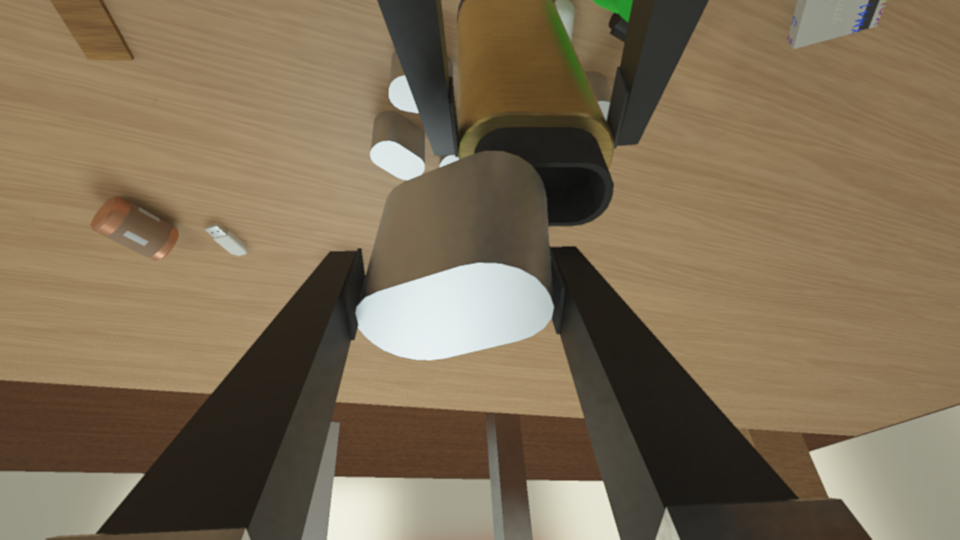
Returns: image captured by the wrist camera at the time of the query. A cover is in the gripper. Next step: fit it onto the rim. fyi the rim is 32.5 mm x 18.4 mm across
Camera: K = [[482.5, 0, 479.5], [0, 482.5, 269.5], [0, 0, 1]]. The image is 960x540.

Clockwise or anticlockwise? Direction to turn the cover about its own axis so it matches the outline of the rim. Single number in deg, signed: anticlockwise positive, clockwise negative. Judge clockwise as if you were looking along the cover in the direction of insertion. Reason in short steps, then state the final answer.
Across its leading end, its midline runs from (395, 230) to (540, 178)
Matched to the rim, that would run from (381, 202) to (546, 209)
So it's rolled about 28° anticlockwise
=> -28
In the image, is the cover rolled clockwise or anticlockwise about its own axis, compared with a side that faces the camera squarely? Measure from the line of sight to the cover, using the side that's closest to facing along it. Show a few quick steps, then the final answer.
Across its leading end, its midline runs from (395, 230) to (540, 178)
Square to the camera, that would run from (380, 196) to (544, 215)
So it's rolled about 33° anticlockwise
=> anticlockwise
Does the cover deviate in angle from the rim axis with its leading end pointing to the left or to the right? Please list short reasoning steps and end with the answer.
Leading end at (463, 206)
30 mm back along its center line: (452, 311)
If it were straight, that would be at (465, 306)
The difference has a component of 14.0 px to the left
At about 5.35 px/mm, that's 14.0 / 5.35 = 2.6 mm
Its tail end leans asin(2.6 / 30) = 5° that way, so its leading end points to the right
=> right
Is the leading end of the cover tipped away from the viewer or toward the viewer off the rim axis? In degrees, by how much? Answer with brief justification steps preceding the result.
If it were straight, the cover would be seen about 38° from end-on
It's seen about 41° from end-on
Its tail end leans 41 - 38 = 3° away from the viewer, so its leading end points toward the viewer
=> 3° toward
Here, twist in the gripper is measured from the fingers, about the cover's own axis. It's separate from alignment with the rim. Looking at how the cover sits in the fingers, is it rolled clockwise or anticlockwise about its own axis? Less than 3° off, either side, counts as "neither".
anticlockwise
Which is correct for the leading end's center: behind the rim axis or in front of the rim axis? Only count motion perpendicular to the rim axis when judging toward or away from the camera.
in front
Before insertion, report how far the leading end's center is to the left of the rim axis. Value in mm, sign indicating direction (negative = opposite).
18.7
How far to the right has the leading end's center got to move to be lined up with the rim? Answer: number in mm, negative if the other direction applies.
18.7
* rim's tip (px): (544, 196)
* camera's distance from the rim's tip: 11.6 cm
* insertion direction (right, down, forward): [-0.03, -0.71, 0.70]
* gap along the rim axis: 3.4 mm
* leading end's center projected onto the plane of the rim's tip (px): (463, 197)
